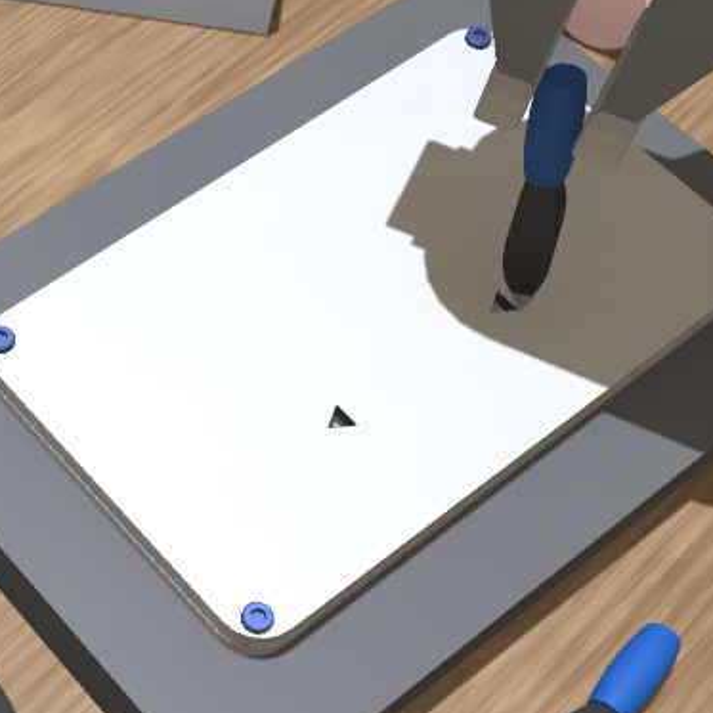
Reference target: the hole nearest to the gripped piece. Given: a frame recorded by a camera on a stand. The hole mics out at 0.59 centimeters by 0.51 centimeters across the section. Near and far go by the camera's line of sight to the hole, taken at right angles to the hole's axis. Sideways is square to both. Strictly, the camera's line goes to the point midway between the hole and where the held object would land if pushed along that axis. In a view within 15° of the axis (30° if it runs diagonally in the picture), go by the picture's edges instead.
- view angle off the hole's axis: 40°
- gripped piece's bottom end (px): (520, 305)
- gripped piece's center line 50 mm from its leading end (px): (556, 114)
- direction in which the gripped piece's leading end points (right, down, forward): [0.13, 0.63, 0.77]
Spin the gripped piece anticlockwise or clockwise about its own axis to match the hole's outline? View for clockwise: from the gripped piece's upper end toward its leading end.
clockwise
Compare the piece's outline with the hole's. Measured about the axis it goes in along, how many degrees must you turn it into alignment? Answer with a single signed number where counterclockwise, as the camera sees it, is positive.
-30 degrees
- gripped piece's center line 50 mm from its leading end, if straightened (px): (606, 148)
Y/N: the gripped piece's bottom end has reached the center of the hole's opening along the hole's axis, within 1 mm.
yes
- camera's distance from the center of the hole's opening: 35.1 cm
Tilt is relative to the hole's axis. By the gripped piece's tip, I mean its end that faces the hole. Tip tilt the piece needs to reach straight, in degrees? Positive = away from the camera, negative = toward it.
+5°
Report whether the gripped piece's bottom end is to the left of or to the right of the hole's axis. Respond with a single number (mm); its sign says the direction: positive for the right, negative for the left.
3.5
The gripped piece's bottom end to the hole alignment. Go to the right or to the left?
left
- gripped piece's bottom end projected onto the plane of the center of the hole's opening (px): (519, 306)
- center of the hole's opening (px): (502, 304)
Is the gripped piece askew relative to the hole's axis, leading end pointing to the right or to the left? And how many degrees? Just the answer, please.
right, 13°
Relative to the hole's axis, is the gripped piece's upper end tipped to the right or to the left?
left
